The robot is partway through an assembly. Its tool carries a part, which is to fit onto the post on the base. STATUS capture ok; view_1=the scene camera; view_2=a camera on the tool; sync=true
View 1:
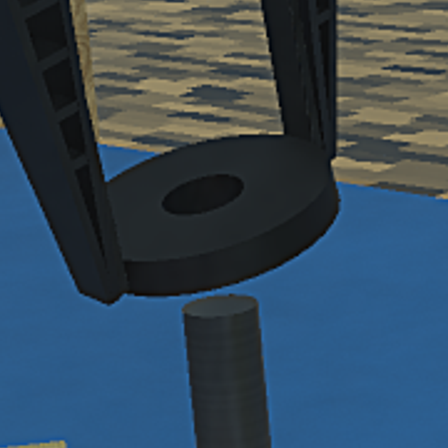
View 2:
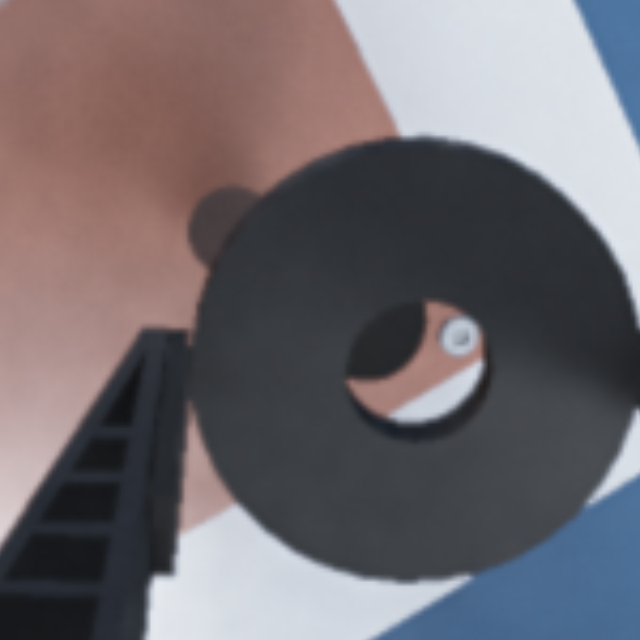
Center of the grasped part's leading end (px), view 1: (213, 230)
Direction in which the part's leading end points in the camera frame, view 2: [0.00, -0.18, 0.98]
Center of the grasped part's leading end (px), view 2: (412, 353)
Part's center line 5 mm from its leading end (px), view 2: (417, 367)
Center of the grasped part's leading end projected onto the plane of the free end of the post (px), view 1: (220, 305)
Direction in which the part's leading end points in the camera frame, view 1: [0.18, 0.88, 0.45]
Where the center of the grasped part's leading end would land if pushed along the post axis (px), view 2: (371, 325)
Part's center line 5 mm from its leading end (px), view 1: (205, 203)
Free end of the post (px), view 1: (220, 305)

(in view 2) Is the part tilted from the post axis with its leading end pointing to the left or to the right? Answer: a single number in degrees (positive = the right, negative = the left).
14

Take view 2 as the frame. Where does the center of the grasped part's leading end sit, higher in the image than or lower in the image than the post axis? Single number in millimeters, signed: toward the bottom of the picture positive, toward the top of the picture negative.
0.2

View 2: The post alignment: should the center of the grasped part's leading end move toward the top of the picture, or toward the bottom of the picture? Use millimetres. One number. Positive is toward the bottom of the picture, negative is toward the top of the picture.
-0.2
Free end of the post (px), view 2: (371, 323)

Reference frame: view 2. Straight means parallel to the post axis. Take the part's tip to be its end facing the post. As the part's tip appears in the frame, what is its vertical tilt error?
Tip tilted up

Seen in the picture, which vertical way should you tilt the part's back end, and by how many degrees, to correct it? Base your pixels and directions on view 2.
Up, 2°
